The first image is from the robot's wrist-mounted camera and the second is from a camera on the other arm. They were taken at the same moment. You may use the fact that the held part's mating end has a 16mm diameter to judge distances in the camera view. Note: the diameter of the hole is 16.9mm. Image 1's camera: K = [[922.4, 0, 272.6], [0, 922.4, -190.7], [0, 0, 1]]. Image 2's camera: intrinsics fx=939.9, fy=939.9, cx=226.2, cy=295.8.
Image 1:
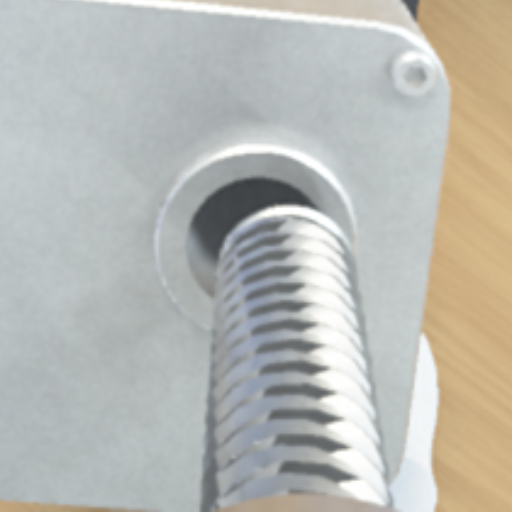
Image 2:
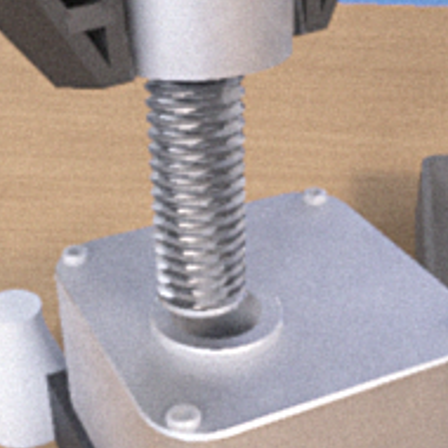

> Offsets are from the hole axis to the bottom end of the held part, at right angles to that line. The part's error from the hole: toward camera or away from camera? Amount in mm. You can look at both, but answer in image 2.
Toward camera, 1.9 mm.

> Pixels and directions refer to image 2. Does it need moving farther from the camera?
Yes.

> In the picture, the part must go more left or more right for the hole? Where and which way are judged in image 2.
More right

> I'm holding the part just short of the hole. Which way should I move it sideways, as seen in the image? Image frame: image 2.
Right.

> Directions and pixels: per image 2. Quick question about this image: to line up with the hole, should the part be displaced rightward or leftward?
It should be displaced rightward.

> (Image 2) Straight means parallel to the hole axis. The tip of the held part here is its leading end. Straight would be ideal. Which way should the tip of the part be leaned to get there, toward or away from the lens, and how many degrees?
Away from the lens, 5°

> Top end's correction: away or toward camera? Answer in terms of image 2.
toward

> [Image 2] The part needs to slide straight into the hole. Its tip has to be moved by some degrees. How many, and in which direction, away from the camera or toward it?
5 degrees, away from the camera.
